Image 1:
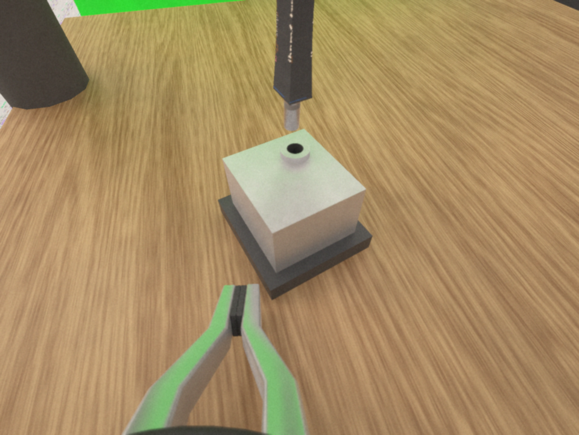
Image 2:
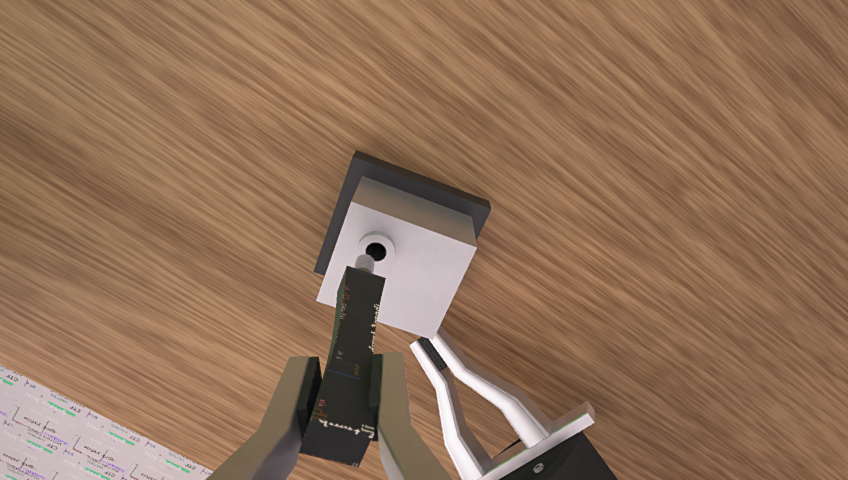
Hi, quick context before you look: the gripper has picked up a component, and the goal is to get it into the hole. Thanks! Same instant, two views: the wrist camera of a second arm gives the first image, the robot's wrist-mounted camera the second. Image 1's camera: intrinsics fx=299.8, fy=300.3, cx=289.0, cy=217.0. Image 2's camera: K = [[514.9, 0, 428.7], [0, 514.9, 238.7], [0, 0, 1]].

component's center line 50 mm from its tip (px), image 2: (352, 341)
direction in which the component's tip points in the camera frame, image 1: [-0.02, 0.59, 0.81]
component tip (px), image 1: (291, 126)
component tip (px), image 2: (365, 262)
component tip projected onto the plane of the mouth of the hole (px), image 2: (368, 249)
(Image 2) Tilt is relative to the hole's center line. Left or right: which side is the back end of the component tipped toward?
Right
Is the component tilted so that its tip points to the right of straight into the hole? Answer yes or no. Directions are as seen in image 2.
no
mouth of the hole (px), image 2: (376, 252)
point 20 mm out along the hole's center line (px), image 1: (295, 112)
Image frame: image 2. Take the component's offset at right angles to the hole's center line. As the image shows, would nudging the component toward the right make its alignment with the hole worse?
No
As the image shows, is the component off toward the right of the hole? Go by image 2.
No
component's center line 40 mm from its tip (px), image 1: (294, 35)
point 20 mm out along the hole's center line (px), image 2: (370, 275)
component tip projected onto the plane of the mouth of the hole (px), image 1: (291, 145)
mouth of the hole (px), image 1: (295, 148)
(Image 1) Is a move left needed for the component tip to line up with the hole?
no
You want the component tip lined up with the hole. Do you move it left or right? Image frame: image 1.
right
